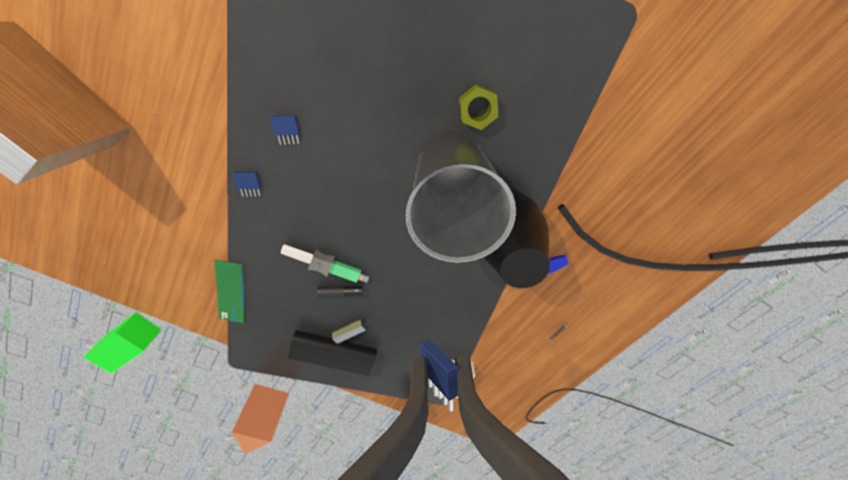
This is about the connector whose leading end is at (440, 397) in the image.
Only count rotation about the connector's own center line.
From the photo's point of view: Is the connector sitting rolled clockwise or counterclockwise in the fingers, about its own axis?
Counterclockwise
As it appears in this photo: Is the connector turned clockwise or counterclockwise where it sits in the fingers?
Counterclockwise
